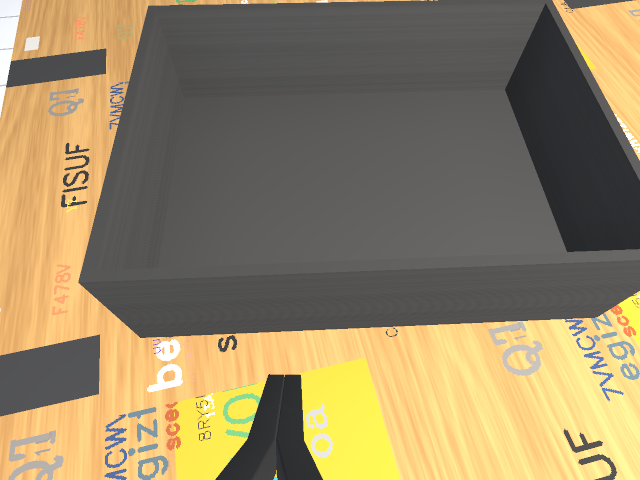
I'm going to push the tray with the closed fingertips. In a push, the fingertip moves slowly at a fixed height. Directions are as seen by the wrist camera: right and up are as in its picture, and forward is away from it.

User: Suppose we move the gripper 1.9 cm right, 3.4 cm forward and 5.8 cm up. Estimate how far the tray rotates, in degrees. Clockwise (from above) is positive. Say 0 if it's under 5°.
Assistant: 0
